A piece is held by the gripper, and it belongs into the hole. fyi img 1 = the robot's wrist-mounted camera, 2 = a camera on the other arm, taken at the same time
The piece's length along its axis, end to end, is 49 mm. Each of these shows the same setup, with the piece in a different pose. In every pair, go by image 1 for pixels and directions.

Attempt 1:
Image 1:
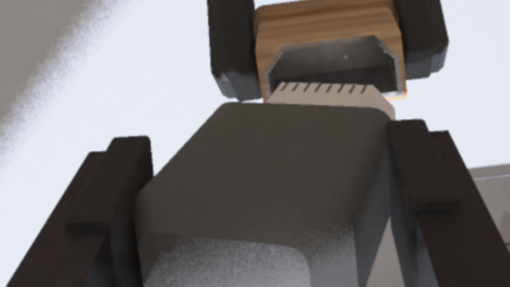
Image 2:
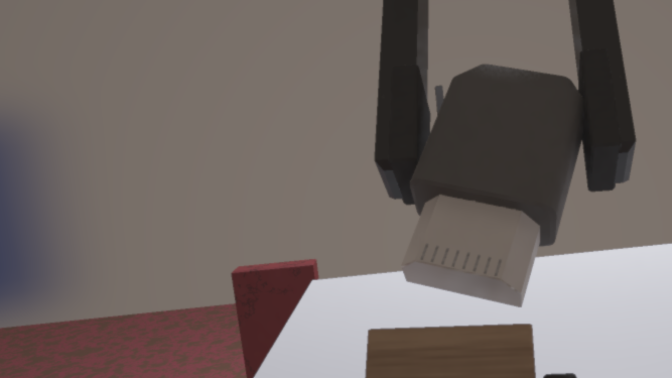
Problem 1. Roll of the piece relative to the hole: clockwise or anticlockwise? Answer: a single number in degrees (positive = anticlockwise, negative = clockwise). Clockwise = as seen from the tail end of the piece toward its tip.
-3

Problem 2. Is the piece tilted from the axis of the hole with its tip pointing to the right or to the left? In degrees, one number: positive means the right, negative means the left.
17
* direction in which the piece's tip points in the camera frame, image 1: [0.30, -0.22, 0.93]

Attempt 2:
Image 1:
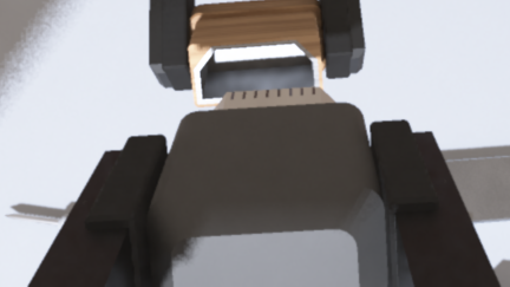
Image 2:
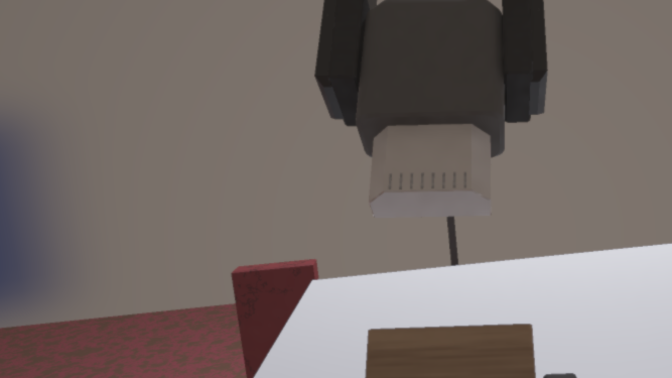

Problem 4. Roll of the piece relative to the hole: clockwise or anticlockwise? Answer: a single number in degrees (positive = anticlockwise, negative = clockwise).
0

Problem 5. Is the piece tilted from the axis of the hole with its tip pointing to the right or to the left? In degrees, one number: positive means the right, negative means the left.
2
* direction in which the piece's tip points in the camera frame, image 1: [0.01, -0.18, 0.98]
